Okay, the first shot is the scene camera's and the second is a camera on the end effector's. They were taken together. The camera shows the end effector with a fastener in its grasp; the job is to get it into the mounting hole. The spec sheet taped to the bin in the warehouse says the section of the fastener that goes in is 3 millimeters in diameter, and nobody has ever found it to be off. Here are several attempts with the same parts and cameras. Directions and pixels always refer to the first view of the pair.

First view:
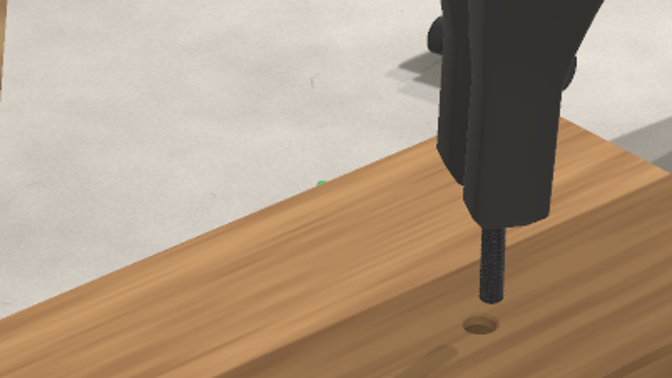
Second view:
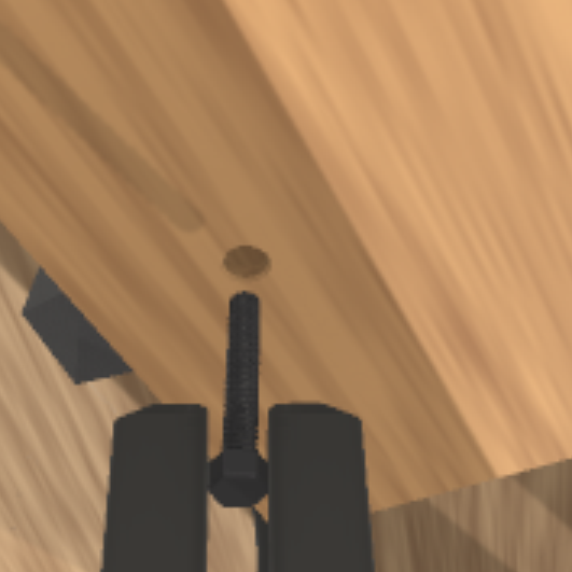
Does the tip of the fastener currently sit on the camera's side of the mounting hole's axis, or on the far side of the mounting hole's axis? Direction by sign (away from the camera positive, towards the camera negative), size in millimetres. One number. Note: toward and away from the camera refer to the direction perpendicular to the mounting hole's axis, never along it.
0
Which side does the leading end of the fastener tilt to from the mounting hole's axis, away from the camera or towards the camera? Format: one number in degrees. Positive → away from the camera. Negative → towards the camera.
1
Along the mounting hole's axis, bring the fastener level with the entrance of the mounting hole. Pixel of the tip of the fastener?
(489, 322)
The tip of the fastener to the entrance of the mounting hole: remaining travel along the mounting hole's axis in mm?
4 mm

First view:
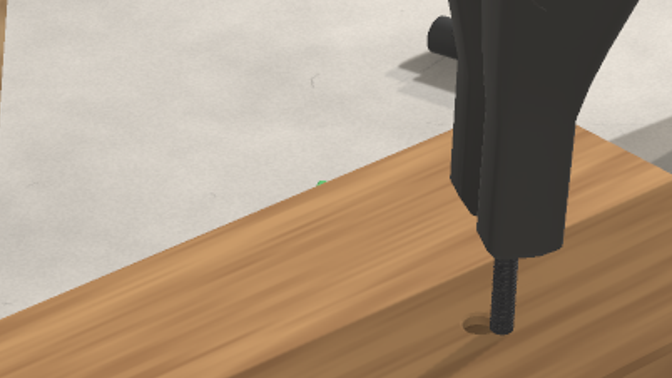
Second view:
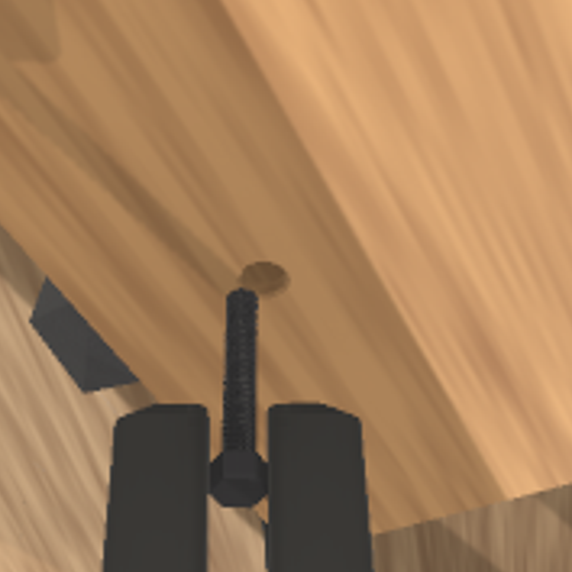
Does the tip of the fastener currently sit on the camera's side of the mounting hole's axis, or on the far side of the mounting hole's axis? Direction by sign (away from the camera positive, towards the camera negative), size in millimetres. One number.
-1
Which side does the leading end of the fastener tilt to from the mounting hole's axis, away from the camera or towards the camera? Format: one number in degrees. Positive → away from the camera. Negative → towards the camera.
0
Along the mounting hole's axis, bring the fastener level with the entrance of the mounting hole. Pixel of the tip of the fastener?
(501, 329)
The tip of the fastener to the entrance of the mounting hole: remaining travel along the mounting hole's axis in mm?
0 mm

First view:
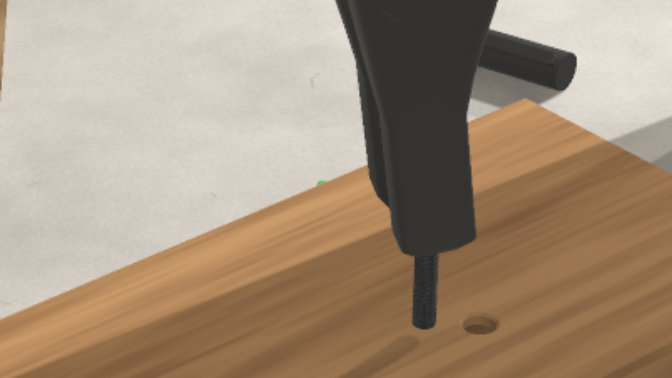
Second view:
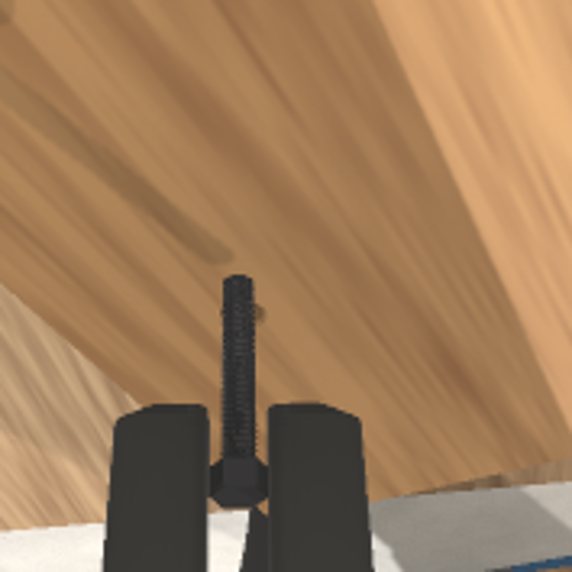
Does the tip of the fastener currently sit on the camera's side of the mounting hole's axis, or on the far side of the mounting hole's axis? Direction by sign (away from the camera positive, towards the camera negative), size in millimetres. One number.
-2
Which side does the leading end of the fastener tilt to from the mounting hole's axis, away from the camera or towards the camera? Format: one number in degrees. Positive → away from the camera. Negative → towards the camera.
0
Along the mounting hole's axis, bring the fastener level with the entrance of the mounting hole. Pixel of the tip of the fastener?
(423, 331)
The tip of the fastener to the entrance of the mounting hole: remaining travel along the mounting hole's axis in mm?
1 mm
